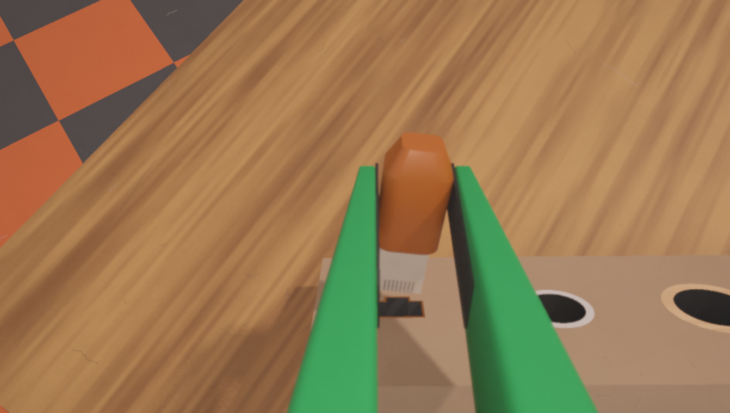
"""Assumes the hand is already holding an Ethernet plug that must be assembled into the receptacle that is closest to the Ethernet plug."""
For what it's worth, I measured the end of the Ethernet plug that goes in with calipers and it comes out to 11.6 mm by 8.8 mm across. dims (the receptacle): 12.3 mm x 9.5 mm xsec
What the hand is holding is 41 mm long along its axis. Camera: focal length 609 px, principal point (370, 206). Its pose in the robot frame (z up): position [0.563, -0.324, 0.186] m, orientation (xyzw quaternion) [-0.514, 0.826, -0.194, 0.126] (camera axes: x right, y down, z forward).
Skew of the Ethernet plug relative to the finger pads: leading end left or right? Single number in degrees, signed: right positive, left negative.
-6

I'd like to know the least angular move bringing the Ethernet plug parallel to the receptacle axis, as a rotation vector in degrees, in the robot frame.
[1, 15, 5]

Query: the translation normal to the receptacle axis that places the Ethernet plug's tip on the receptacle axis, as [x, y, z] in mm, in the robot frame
[-0.1, -0.2, 0.0]

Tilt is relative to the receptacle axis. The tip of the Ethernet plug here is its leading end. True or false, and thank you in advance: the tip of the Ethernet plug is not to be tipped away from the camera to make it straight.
True

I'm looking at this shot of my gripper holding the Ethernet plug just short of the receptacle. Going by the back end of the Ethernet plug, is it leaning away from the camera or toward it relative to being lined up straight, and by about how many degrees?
Toward the camera, 14°
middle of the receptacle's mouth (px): (397, 309)
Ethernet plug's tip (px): (397, 283)
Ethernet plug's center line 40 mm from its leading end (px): (422, 146)
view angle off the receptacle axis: 59°
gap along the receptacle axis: 7.4 mm
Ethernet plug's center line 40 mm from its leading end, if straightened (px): (398, 129)
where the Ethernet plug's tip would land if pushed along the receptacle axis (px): (396, 309)
